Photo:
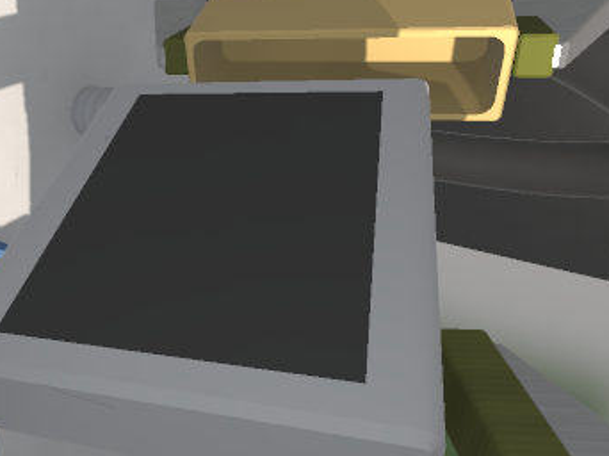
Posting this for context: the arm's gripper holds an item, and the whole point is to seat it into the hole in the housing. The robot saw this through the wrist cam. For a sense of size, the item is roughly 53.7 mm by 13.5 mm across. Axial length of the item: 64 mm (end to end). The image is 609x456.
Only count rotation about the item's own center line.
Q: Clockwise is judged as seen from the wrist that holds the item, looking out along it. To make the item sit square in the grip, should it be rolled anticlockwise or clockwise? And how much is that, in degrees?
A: clockwise, 9.4°
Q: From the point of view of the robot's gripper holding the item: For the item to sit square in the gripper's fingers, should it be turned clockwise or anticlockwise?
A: clockwise
